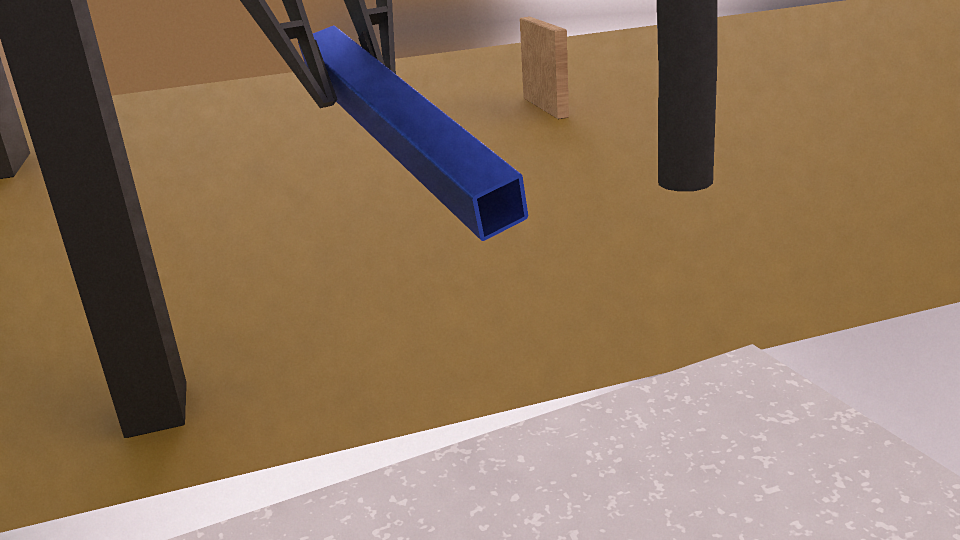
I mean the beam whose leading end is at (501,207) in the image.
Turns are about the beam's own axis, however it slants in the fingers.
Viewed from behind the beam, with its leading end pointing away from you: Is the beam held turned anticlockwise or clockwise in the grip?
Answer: Clockwise
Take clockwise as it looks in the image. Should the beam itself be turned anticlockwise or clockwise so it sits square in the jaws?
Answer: Clockwise
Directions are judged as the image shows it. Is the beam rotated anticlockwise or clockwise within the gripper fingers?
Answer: Anticlockwise
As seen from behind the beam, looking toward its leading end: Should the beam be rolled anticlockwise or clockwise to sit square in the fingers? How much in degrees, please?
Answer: Anticlockwise, 13°
